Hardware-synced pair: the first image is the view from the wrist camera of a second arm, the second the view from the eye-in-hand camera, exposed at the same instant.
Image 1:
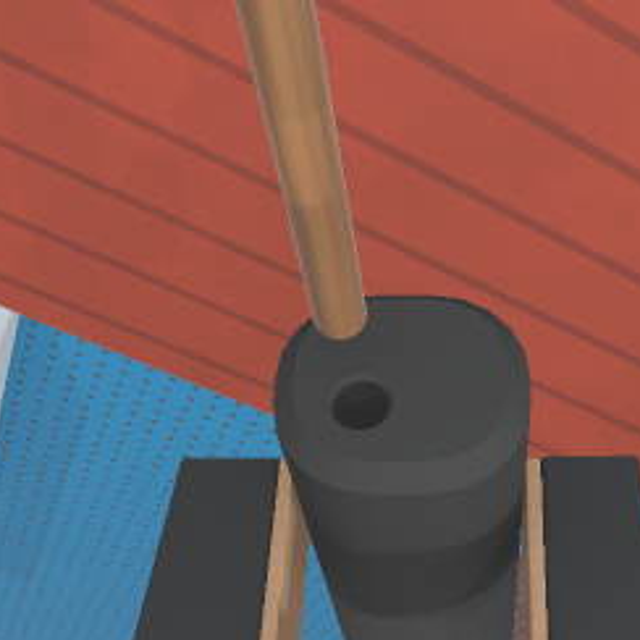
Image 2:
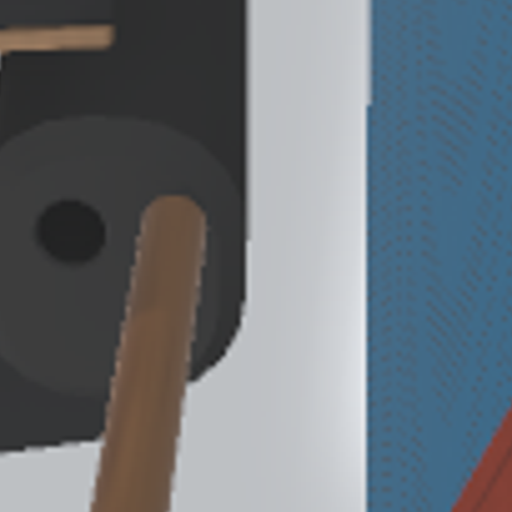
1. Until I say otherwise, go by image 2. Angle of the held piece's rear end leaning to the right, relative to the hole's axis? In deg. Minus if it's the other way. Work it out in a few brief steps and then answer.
Tip at (175,222)
30 mm back along its center line: (135,476)
If it were straight, that would be at (161,477)
The difference has a component of 26.7 px to the left
At about 17.86 px/mm, that's 26.7 / 17.86 = 1.5 mm
Its rear end leans asin(1.5 / 30) = 3° that way, so its tip points to the right
So: -3

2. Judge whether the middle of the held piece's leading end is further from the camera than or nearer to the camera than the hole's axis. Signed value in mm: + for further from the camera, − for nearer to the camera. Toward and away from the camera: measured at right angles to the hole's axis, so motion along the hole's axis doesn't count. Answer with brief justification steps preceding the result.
Image 2: tip at (175,222), hole at (71,234)
Image 1: tip at (341,319), hole at (360,402)
Let g be the gap along the axis, d the offset away from image 2's camera, and s the offset to the right in image 2
s ≈ 6.8 mm
In image 2 it looks -1.8 mm out along the axis: 0.47 g + 0.88 d - 0.04 s = -1.8
In image 1 it looks 6.7 mm out along the axis: 0.55 g - 0.24 d + 0.8 s = 6.7
Solving: g = 1.2 mm, d = -2.4 mm
So: -2.4
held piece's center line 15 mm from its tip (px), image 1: (314,192)
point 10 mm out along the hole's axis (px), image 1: (346,325)
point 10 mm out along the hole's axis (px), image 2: (62,310)
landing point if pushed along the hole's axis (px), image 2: (175,213)
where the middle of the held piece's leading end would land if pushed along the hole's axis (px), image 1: (343,329)

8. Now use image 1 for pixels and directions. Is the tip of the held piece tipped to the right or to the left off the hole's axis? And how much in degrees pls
1° right

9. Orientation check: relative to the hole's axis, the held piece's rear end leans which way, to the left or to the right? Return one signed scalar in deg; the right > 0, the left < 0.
-1
